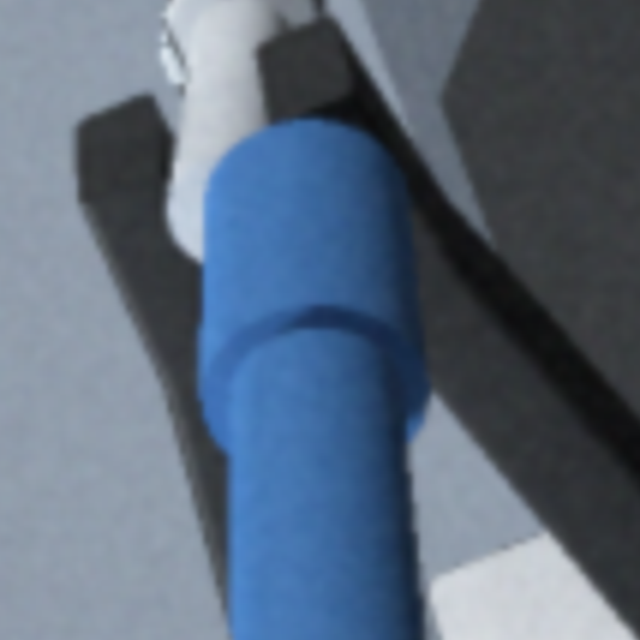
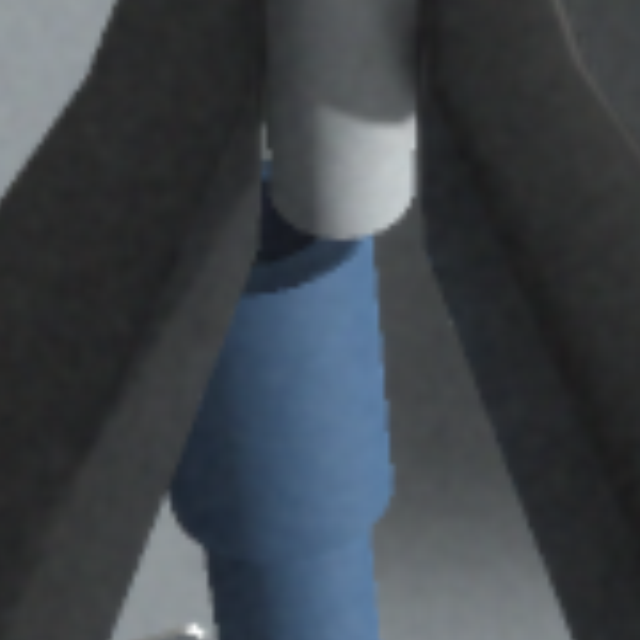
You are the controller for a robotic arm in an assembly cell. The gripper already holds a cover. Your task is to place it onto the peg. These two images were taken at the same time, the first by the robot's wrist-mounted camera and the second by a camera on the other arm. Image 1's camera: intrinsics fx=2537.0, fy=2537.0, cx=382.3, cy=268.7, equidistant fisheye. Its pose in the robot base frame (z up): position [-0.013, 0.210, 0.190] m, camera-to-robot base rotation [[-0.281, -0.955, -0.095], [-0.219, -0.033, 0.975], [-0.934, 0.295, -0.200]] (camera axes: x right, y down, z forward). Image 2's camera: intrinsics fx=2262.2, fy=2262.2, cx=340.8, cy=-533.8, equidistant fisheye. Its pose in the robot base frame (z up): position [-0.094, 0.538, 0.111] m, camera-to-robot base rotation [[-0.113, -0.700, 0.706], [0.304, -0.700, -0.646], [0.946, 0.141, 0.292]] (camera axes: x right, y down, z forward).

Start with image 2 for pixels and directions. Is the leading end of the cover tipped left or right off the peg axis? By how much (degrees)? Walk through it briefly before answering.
Leading end at (249, 221)
30 mm back along its center line: (287, 543)
If it were straight, that would be at (260, 474)
The difference has a component of 25.8 px right
At about 13.32 px/mm, that's 25.8 / 13.32 = 1.9 mm
Its rear end leans asin(1.9 / 30) = 4° that way, so its leading end points left
Answer: 4 degrees left

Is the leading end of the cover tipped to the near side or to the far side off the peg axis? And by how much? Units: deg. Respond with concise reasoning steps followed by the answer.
Leading end at (249, 221)
30 mm back along its center line: (287, 543)
If it were straight, that would be at (260, 474)
The difference has a component of 76.0 px to the near side
At about 10.62 px/mm, that's 76.0 / 10.62 = 7.2 mm
Its rear end leans asin(7.2 / 30) = 14° that way, so its leading end points to the far side
Answer: 14 degrees to the far side

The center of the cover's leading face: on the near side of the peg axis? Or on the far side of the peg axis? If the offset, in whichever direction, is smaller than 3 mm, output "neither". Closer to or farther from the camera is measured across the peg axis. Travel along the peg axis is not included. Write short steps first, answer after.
Image 2: leading end at (249, 221), peg at (341, 185)
Image 1: leading end at (305, 205), peg at (228, 211)
Let g be the gap along the axis, d the offset away from image 2's camera, and s the offset to the right in image 2
s ≈ -6.2 mm
In image 2 it looks 2.5 mm out along the axis: 0.68 g - 0.74 d - 0.02 s = 2.5
In image 1 it looks -1.0 mm out along the axis: 0.34 g - 0.84 d + 0.43 s = -1.0
Solving: g = 2.4 mm, d = -1.0 mm
Answer: neither

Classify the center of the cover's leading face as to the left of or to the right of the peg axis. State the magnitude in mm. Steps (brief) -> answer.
Leading end at (249, 221), peg at (341, 185)
Gap along the axis ≈ 2.3 mm
Pushed straight on, it lands at (248, 199)
Its miss has a component of 93.0 px left
Scale that way ≈ 14.99 px/mm
Offset = 93.0 / 14.99 = 6.2 mm
Answer: 6.2 mm left
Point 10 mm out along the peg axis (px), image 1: (224, 256)
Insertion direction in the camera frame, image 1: [-0.03, -0.36, 0.93]
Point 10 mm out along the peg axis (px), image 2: (341, 280)
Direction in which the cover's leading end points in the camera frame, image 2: [-0.07, -0.96, -0.27]
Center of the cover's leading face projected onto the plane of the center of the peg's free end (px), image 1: (305, 195)
